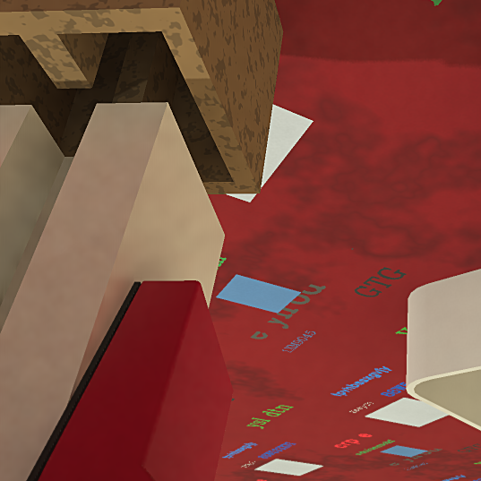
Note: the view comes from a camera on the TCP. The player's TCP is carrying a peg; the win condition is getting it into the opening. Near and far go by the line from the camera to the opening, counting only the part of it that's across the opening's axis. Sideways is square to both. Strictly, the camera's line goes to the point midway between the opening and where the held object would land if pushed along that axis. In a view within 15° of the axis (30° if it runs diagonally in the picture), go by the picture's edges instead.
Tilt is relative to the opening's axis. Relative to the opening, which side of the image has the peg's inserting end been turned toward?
Right
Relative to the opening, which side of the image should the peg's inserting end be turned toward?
Left
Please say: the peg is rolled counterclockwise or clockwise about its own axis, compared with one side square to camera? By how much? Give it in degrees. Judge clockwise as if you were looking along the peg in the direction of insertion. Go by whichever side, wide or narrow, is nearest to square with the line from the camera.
Counterclockwise, 34°
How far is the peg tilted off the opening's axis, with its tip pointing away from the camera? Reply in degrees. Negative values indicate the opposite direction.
6
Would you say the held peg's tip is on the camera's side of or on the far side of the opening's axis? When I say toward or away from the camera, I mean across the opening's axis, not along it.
Far side
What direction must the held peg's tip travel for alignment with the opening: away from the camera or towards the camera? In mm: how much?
Towards, 4.1 mm
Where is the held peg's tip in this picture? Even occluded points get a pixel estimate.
(107, 177)
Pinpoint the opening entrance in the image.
(96, 119)
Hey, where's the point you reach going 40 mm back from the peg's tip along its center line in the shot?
(15, 423)
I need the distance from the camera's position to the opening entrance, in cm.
11.7 cm
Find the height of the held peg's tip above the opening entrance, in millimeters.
6.8 mm
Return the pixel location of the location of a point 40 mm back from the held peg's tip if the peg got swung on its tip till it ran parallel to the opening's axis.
(37, 437)
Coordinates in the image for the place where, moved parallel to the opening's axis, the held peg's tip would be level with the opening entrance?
(116, 142)
